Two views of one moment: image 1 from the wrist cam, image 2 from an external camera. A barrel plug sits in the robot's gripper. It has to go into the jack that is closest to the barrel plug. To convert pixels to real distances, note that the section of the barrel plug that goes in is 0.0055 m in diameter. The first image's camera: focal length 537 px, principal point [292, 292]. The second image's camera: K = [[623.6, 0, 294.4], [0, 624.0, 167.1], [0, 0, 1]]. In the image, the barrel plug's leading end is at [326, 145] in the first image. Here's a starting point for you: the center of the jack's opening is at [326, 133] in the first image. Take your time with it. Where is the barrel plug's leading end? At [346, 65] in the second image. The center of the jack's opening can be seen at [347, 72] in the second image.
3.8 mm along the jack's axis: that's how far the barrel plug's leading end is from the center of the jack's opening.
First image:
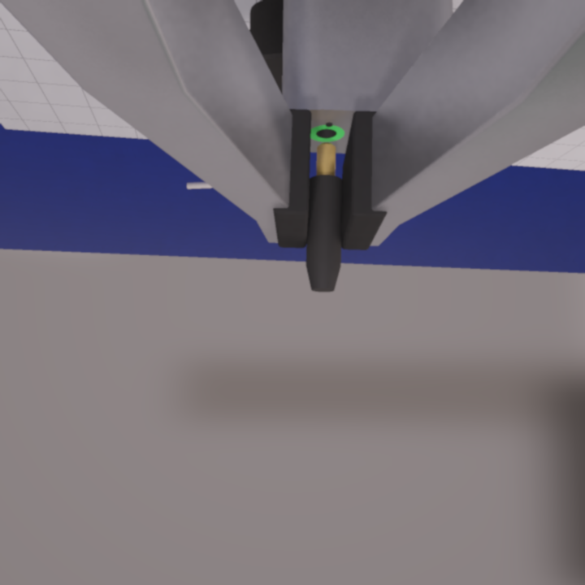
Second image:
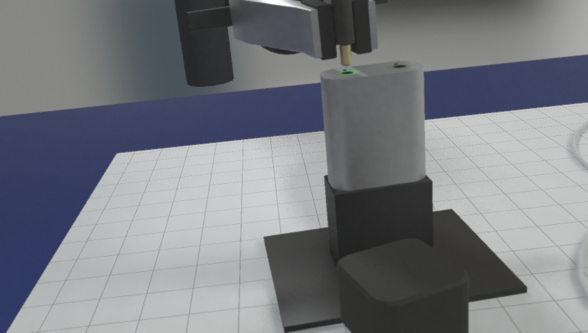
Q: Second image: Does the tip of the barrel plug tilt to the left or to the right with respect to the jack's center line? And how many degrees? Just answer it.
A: 1 deg right

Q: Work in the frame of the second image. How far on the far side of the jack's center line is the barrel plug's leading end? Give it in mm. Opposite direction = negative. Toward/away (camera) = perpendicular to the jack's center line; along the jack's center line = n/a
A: 0.1

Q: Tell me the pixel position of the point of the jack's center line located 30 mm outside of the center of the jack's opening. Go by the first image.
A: [326, 232]

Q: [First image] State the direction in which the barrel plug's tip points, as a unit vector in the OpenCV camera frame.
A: [0.03, -0.99, 0.17]

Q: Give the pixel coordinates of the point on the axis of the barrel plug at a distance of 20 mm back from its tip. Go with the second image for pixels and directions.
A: [343, 24]

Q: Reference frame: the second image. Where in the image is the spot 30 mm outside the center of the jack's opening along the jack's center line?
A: [343, 11]

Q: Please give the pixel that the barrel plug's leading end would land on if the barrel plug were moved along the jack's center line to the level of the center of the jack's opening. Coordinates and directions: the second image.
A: [347, 72]

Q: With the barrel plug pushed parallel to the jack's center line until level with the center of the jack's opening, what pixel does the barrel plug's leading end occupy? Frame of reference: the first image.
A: [326, 133]

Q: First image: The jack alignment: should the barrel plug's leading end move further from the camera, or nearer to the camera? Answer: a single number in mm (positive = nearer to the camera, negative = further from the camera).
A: -0.1
